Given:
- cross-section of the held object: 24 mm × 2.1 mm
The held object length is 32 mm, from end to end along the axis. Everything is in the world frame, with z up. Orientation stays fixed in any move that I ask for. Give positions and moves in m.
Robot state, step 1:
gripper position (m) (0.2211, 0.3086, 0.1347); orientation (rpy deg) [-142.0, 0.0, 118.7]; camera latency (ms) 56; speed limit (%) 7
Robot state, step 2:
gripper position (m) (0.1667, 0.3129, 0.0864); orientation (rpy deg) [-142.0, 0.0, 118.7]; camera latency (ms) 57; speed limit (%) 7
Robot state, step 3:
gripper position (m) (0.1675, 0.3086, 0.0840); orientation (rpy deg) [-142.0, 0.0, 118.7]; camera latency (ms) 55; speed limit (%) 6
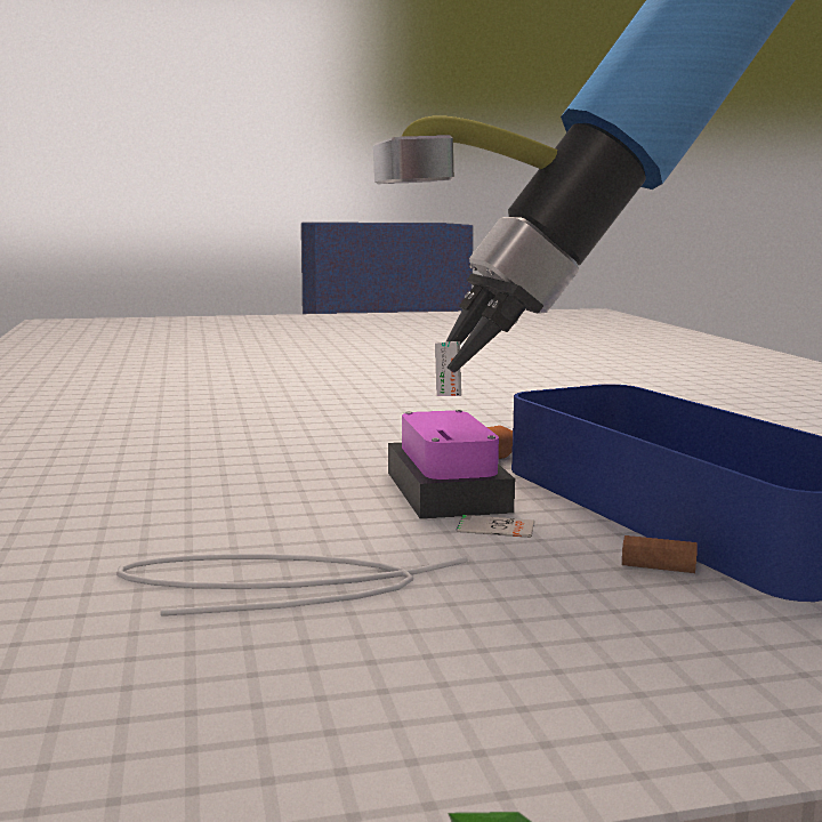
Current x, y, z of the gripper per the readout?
(0.1675, 0.3086, 0.0840)
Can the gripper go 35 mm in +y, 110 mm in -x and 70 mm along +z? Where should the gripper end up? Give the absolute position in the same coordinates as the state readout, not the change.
(0.0575, 0.3436, 0.1540)
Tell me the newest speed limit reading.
6%
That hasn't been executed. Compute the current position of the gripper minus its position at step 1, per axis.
(-0.0536, 0.0000, -0.0507)
